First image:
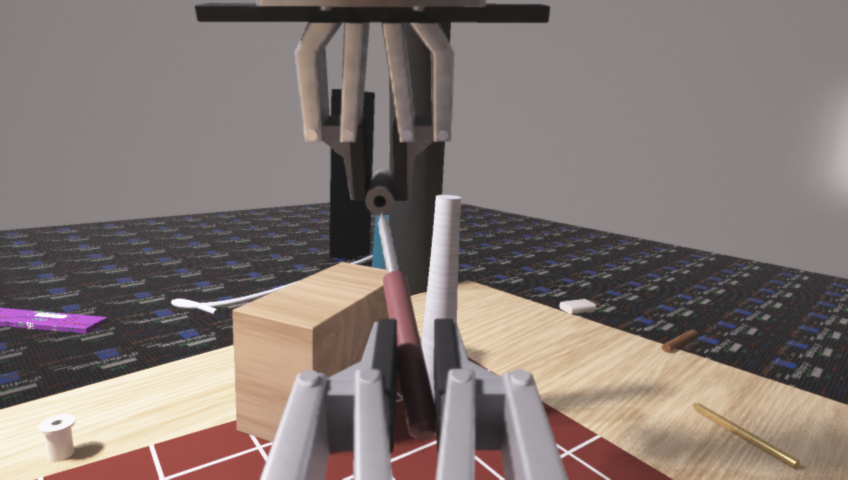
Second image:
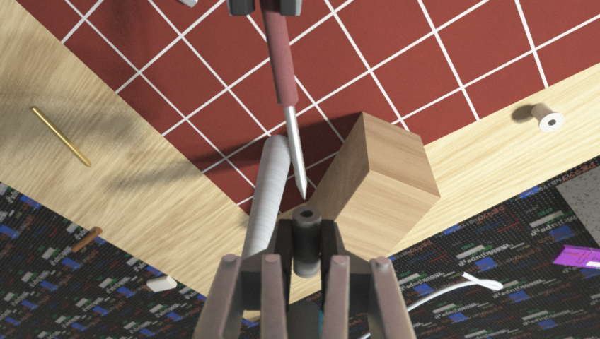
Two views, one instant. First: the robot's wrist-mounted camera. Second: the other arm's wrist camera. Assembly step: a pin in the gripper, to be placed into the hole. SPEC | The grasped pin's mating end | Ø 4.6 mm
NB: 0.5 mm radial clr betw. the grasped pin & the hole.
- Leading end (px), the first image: [381, 213]
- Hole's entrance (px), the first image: [379, 201]
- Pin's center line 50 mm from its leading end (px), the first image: [397, 295]
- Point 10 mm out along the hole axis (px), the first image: [378, 209]
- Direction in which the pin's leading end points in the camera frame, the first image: [-0.18, -0.62, 0.76]
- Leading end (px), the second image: [304, 199]
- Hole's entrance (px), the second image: [306, 213]
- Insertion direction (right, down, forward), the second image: [0.00, 0.88, 0.47]
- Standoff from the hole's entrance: 5 mm
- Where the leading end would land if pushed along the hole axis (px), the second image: [304, 208]
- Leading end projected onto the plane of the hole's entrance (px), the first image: [382, 209]

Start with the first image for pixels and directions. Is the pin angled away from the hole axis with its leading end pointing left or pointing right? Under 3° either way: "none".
Left

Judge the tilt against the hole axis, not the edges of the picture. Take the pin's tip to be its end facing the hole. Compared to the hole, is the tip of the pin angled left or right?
Left.

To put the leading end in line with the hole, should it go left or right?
Left

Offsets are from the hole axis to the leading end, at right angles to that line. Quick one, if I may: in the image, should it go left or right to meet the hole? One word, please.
left

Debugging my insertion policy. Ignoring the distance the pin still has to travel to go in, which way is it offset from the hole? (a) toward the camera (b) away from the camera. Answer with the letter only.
b

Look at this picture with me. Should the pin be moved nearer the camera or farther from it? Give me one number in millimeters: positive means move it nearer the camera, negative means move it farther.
+4 mm

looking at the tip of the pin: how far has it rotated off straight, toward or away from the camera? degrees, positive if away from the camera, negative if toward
-14°

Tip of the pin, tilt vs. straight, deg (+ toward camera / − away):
14°

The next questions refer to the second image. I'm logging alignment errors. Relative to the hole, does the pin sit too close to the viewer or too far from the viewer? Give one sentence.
It sits too far from the viewer.

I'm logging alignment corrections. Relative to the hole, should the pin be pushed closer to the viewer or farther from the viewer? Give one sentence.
It should be pushed closer to the viewer.
